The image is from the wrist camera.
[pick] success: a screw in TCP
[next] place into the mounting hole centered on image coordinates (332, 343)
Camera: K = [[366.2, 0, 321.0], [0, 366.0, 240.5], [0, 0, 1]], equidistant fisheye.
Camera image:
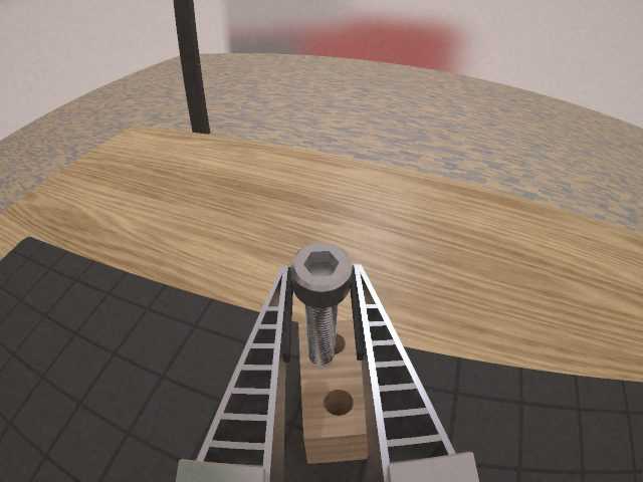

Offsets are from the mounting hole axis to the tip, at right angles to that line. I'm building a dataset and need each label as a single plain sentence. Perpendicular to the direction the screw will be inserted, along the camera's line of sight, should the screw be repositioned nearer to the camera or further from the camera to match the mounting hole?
It should be repositioned further from the camera.
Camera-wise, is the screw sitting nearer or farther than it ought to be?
nearer
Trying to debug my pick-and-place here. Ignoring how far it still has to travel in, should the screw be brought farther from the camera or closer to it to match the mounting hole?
Farther
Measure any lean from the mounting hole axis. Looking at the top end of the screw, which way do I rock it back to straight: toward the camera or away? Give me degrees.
Away from the camera, 9°
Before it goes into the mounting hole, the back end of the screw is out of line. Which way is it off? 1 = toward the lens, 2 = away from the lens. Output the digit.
1
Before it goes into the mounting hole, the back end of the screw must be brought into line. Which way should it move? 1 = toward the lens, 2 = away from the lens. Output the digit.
2
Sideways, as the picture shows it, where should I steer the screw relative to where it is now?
Further right
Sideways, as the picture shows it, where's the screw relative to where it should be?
Too far left
